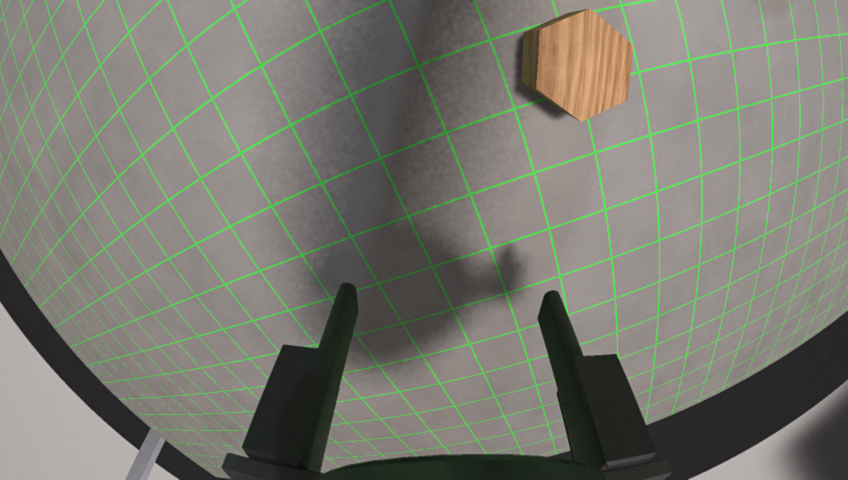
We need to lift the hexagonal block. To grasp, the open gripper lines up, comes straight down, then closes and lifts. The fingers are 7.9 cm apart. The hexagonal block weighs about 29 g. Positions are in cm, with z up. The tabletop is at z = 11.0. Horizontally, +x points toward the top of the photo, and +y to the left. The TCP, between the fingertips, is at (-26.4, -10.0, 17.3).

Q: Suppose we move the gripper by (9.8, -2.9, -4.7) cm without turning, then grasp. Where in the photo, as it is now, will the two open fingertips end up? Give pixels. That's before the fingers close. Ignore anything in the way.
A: (428, 50) and (599, 69)

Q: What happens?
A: A finger hits the hexagonal block on the way in.

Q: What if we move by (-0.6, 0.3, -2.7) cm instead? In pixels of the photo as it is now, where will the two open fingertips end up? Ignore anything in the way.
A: (362, 274) and (519, 280)

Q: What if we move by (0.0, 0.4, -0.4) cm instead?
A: (349, 293) and (528, 300)

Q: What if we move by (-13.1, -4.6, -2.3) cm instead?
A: (450, 418) and (555, 415)

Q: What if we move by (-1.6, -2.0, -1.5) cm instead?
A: (408, 306) and (565, 310)

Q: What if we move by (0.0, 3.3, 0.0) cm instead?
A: (286, 295) and (465, 306)

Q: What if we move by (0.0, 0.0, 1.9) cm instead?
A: (349, 330) and (550, 337)

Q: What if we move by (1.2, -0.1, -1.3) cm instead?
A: (362, 259) and (540, 267)

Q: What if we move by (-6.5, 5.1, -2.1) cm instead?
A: (295, 354) and (424, 365)
